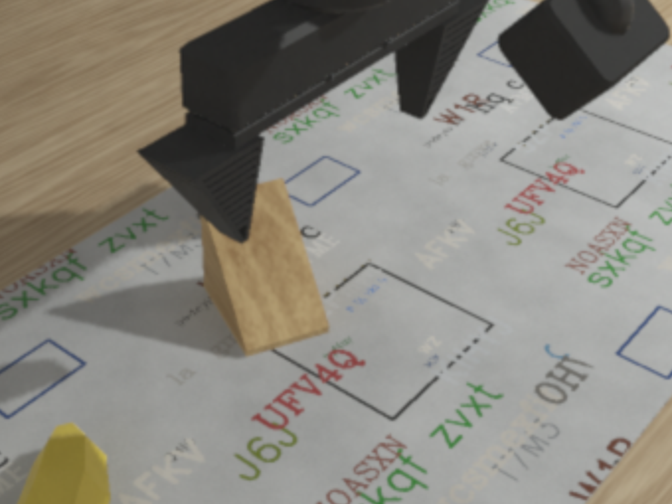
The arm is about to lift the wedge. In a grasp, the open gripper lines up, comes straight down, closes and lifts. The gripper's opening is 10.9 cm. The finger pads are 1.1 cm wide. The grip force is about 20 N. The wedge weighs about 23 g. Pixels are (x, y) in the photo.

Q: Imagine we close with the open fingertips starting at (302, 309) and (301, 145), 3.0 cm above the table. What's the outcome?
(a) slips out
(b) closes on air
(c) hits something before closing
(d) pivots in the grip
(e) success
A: a
